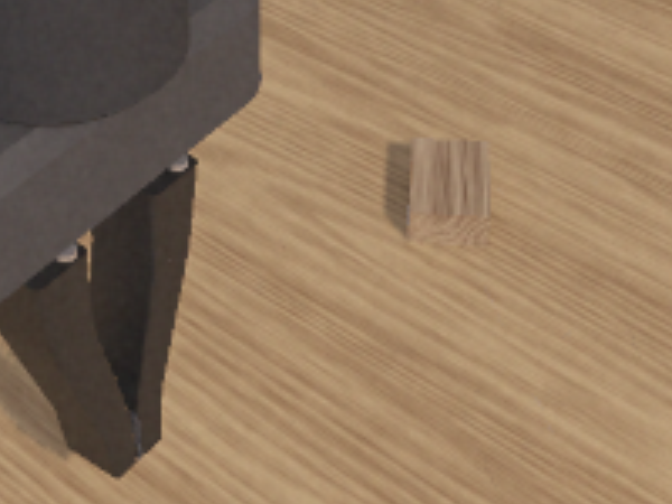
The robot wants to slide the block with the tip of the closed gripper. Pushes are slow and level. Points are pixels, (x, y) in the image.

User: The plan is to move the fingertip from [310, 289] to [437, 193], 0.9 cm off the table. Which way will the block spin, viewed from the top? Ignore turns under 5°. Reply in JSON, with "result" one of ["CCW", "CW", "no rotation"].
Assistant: {"result": "CCW"}
